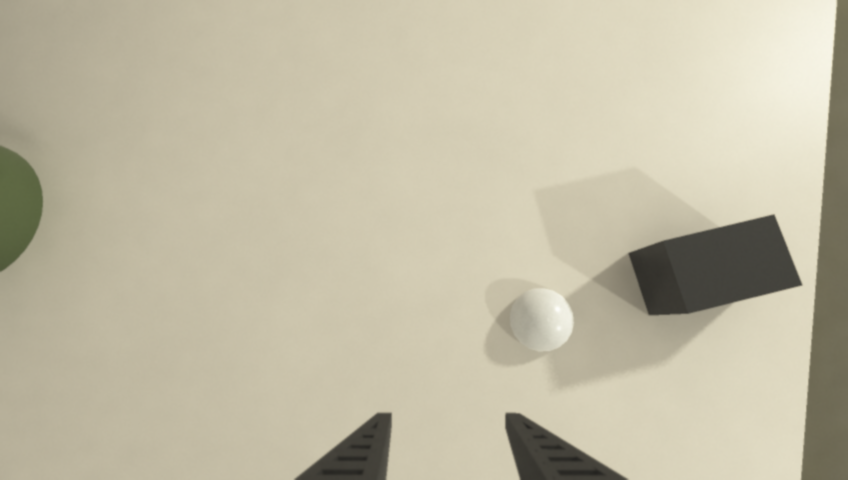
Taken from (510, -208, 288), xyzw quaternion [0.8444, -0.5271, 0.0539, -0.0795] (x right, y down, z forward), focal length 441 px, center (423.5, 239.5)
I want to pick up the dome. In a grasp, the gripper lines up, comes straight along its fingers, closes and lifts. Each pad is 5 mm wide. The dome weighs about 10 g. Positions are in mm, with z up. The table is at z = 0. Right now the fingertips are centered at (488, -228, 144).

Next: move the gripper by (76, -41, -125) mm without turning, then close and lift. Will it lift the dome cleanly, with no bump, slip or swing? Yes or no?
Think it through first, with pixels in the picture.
Open fingertips: (520, 289) and (578, 290)
Their height above the table: 19 mm
Way in: clear.
Between the pads: nothing. They close 5 mm to the side of it.
Answer: No
